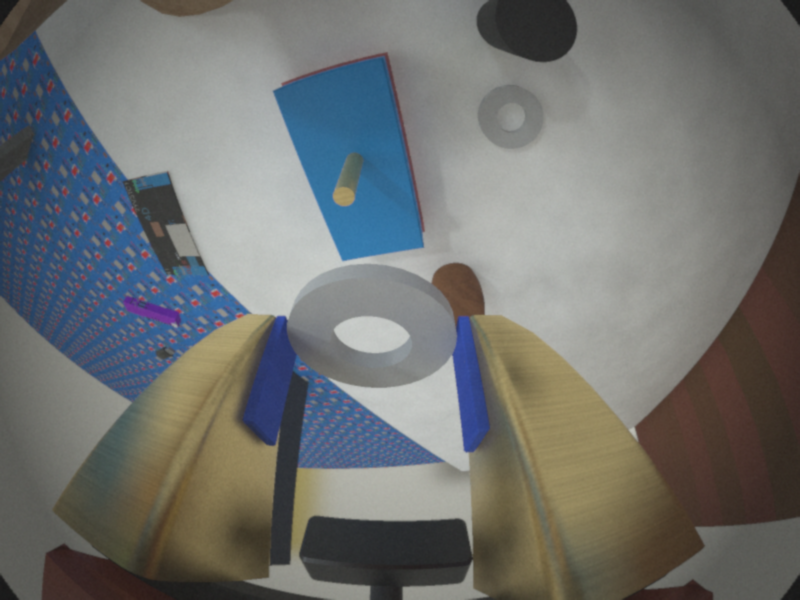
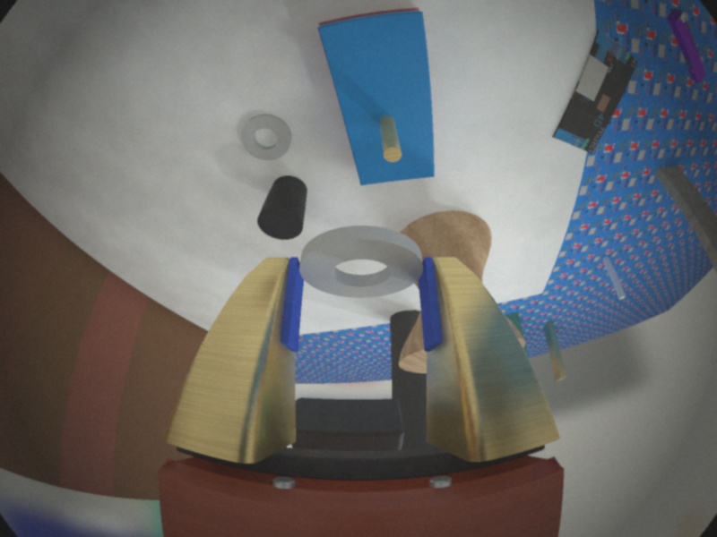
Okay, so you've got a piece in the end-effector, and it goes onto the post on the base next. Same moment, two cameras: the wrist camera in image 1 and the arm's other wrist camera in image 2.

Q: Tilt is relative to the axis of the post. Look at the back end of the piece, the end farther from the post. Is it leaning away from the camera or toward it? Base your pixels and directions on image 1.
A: Toward it
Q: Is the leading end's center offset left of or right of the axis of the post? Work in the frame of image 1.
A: Right
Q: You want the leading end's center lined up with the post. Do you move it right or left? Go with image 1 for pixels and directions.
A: Left
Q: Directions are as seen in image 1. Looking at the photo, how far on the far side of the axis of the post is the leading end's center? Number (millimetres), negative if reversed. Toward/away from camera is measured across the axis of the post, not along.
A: -3.6
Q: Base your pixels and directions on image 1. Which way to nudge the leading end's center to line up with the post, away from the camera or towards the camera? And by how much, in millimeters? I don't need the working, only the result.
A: Away, 3.6 mm
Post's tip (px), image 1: (343, 196)
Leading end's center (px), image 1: (372, 329)
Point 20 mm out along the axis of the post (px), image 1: (335, 225)
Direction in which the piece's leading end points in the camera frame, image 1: [0.00, -0.68, 0.73]
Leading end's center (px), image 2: (361, 261)
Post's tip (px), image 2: (392, 154)
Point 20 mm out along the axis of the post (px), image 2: (396, 179)
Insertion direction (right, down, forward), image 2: [0.01, -0.83, 0.56]
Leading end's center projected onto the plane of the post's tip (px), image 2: (361, 154)
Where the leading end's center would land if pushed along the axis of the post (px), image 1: (381, 195)
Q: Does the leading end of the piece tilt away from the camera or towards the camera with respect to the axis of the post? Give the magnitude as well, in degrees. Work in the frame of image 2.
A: Towards, 6°
